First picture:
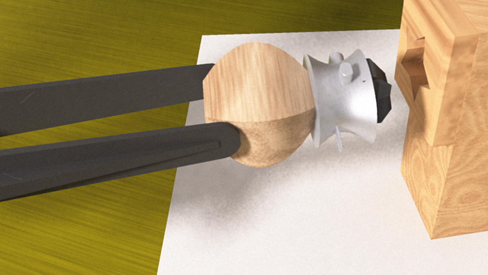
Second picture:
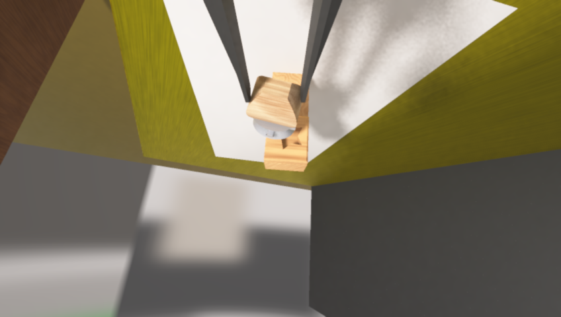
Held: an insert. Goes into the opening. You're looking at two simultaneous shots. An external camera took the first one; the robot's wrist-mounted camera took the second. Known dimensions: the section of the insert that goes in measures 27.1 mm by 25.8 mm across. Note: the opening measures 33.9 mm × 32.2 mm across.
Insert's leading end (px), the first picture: (387,93)
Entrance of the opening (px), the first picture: (414,63)
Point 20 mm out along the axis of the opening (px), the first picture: (367,69)
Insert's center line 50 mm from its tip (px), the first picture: (260,104)
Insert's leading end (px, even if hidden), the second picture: (273,128)
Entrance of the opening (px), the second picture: (289,135)
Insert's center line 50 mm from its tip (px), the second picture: (275,103)
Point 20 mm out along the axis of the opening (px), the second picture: (290,127)
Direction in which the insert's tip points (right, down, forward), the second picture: [-0.06, 0.28, 0.96]
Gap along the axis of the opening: 17 mm
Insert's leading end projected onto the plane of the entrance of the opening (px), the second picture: (273,134)
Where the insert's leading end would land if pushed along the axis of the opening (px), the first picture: (429,86)

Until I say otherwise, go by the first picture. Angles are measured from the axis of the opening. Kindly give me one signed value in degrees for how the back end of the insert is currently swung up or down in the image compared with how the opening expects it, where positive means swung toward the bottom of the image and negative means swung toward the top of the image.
-3°

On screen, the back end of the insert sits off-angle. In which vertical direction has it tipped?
Up

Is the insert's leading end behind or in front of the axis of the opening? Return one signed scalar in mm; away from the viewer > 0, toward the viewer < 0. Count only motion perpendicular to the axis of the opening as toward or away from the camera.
-13

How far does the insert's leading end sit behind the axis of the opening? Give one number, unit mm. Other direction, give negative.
-13

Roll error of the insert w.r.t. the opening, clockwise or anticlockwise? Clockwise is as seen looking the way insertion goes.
Clockwise
